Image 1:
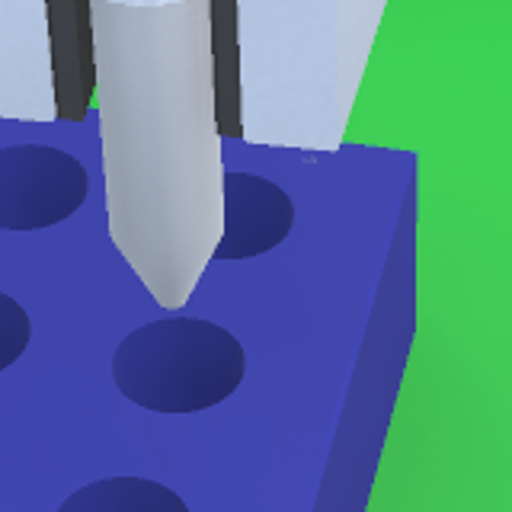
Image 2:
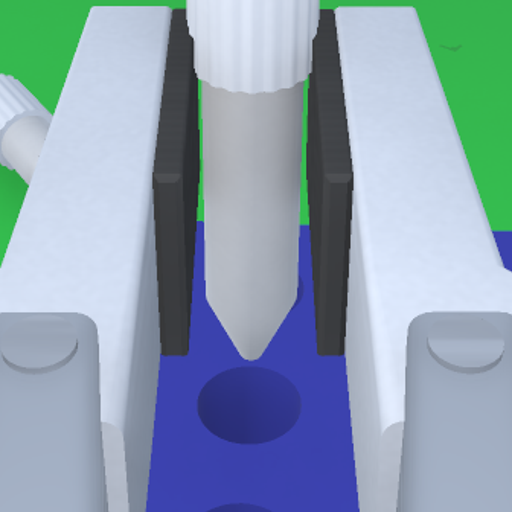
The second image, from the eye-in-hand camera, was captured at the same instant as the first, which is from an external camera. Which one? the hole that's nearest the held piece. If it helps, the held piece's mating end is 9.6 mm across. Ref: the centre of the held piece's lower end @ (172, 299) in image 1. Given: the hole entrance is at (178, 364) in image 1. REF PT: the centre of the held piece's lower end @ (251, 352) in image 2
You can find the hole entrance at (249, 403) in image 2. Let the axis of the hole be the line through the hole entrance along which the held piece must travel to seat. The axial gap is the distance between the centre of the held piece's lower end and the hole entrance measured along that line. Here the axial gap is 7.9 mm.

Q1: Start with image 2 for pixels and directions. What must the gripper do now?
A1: It's lined up and straight, so guide it straight in.
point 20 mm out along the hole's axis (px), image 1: (167, 195)
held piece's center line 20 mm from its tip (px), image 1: (160, 122)
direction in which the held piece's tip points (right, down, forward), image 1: [0.00, 0.71, 0.70]
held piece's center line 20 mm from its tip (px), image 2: (251, 204)
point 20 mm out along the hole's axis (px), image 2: (249, 264)
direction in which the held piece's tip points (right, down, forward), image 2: [-0.01, 0.86, 0.51]
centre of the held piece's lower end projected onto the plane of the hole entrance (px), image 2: (250, 404)
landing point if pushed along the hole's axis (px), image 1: (176, 363)
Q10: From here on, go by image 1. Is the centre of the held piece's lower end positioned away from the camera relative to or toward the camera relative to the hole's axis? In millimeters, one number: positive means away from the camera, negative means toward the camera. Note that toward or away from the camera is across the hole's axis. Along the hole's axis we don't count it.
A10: 0
